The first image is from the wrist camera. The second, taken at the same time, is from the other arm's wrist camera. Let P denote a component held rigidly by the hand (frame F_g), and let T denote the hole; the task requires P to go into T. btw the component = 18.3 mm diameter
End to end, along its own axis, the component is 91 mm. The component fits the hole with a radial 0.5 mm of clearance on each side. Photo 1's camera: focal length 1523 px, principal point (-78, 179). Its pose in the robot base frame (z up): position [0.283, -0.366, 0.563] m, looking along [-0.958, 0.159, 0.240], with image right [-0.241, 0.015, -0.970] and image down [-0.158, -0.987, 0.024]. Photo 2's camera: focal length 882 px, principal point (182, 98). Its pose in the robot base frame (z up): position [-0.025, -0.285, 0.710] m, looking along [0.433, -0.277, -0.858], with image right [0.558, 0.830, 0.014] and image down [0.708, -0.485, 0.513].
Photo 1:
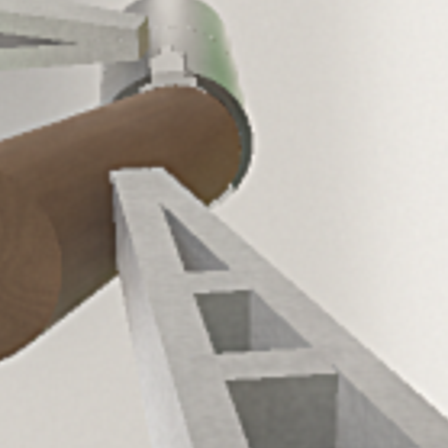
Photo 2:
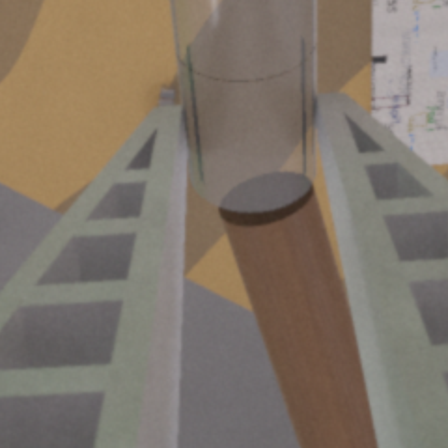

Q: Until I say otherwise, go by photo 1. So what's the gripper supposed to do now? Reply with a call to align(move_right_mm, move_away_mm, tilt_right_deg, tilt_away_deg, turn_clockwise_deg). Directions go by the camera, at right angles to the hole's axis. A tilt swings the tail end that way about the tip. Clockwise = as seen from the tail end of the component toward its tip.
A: align(-0.3, 2.2, 12, 13, 0)
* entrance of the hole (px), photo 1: (173, 146)
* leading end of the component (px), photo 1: (176, 148)
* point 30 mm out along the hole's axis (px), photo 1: (179, 218)
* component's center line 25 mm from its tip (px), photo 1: (135, 170)
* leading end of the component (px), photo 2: (265, 197)
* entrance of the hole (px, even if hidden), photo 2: (252, 168)
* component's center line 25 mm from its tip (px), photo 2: (299, 304)
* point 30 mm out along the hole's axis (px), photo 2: (258, 281)
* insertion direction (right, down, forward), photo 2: [-0.09, -0.80, -0.59]
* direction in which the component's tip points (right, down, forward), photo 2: [-0.30, -0.88, -0.38]
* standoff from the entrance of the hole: 7.8 mm
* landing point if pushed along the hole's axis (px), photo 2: (264, 165)
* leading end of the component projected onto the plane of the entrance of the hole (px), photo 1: (175, 132)
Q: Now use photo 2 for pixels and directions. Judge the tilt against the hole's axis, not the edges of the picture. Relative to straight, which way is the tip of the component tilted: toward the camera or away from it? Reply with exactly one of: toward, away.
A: away
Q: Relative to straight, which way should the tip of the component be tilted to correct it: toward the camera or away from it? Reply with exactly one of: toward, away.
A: toward
